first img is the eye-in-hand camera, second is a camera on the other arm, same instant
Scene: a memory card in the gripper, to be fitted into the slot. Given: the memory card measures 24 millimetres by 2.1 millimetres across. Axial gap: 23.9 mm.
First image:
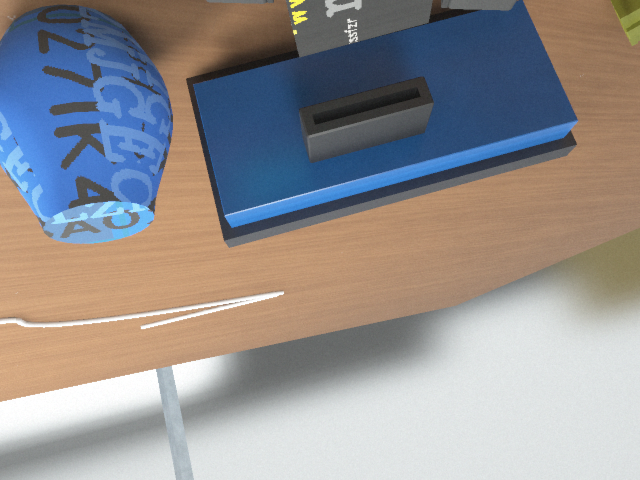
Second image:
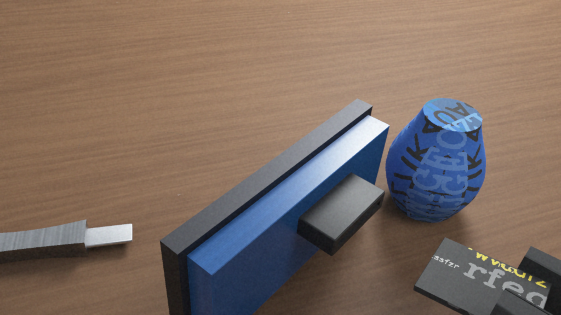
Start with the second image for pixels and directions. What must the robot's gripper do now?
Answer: Tilt the memory card's back end 6° toward the bottom of the picture, pivoting on its leading end. Turn it 2° anticlockwise, as seen from its back end. Shift the memory card 1 mm toward the bottom of the picture and 2 mm nearer to the camera. Then push it straight in.

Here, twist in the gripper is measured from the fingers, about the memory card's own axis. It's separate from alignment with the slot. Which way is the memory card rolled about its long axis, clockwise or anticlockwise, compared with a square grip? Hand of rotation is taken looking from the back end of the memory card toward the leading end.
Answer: anticlockwise
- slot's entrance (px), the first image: (366, 105)
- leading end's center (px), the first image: (362, 35)
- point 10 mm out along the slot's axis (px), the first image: (368, 80)
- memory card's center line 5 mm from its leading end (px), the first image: (362, 19)
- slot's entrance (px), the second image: (360, 222)
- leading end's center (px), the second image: (429, 262)
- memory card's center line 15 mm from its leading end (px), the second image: (479, 285)
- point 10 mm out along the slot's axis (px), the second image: (387, 239)
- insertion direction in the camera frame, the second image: [-0.77, -0.45, 0.46]
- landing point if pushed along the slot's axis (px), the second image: (362, 221)
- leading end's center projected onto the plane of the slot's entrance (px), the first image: (357, 104)
